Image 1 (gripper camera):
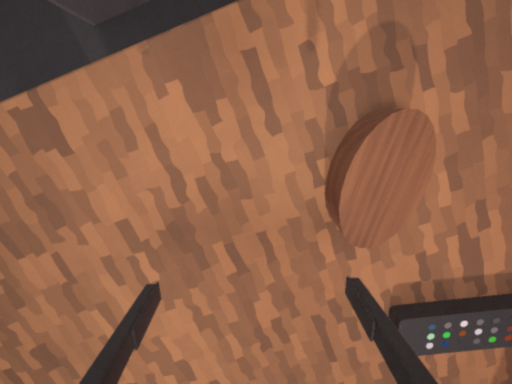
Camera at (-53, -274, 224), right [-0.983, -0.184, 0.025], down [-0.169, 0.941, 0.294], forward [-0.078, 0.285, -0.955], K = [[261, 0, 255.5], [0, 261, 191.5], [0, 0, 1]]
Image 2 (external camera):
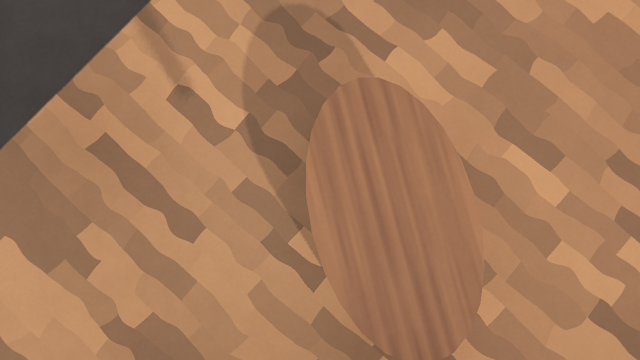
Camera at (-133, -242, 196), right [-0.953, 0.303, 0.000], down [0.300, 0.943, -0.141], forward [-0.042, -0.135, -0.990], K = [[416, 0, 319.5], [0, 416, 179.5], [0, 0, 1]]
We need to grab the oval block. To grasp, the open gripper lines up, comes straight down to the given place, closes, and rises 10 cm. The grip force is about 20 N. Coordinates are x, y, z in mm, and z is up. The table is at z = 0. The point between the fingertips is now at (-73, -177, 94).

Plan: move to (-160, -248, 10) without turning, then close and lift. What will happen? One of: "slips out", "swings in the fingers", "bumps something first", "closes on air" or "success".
success
